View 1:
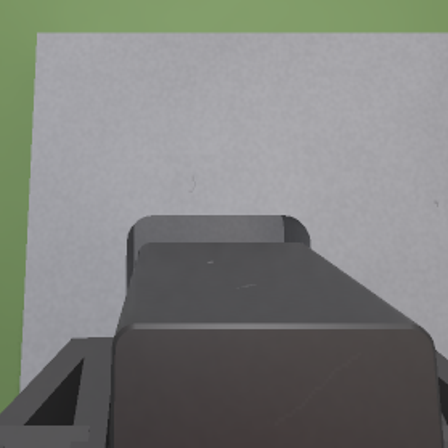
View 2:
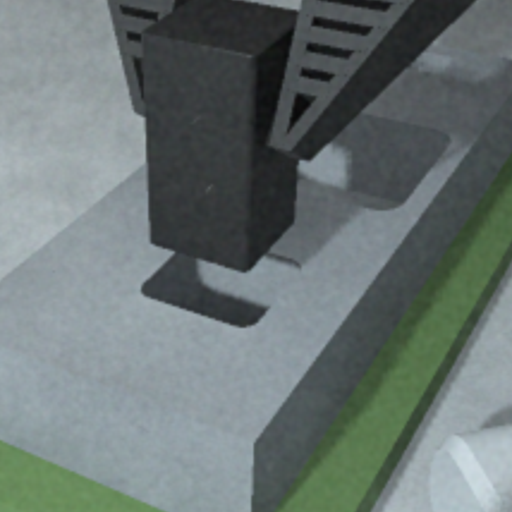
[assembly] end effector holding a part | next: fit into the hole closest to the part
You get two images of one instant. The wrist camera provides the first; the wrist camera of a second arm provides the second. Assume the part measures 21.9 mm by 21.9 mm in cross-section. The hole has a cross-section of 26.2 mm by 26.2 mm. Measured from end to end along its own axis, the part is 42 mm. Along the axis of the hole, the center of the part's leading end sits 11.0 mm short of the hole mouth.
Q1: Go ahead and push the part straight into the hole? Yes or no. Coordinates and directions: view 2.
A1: Yes. It's lined up and straight, so slide it straight in.

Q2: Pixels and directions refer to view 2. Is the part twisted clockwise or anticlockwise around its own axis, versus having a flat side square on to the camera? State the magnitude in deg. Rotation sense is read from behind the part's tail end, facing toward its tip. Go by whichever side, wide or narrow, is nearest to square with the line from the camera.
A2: clockwise, 28°
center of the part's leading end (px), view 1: (226,337)
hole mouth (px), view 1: (220,315)
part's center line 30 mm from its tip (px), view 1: (256,435)
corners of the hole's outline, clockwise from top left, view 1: (127,215), (309,215), (319,422), (124,422)
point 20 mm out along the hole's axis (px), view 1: (233,357)
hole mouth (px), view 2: (222,278)
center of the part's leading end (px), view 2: (223,232)
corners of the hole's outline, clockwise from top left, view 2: (133,292), (197,231), (307,263), (250,331)
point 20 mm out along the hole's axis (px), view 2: (222,192)
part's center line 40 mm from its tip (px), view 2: (225,34)
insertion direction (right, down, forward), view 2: [0.02, 0.78, 0.62]
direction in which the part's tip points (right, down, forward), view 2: [0.02, 0.78, 0.62]
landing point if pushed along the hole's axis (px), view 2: (222,277)
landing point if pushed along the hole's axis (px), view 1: (219,316)
